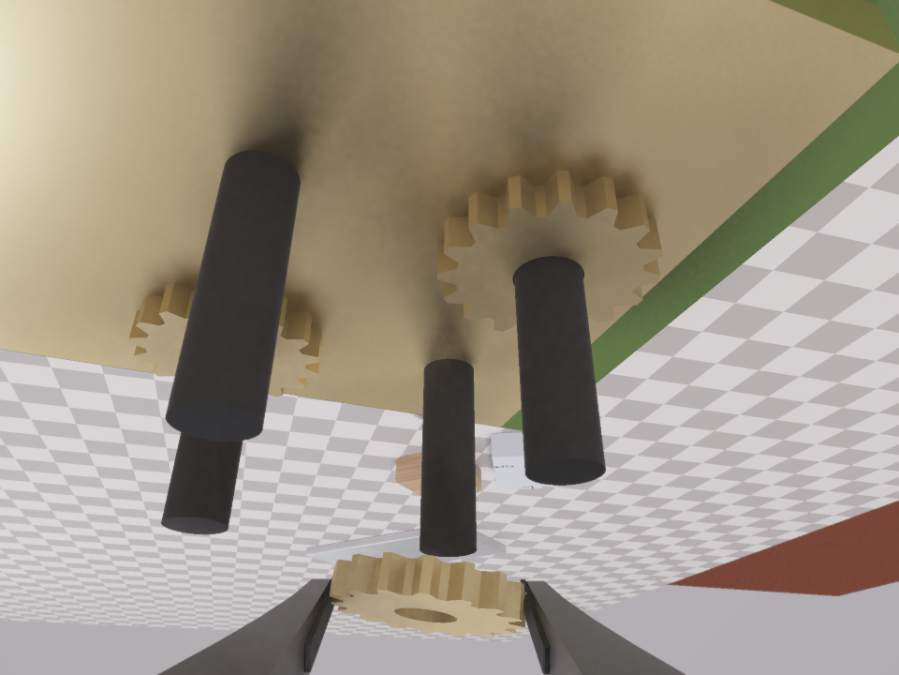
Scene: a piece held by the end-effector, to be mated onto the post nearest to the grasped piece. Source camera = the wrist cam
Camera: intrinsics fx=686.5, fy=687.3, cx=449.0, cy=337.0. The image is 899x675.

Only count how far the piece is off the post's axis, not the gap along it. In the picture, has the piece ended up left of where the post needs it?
Yes

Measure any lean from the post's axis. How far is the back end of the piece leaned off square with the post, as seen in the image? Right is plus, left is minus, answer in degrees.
-6.7°

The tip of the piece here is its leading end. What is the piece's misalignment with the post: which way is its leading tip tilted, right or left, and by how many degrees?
Right, 6.7 degrees

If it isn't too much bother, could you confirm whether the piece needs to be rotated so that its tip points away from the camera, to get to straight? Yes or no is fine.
No

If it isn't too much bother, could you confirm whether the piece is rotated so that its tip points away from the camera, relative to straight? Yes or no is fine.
Yes
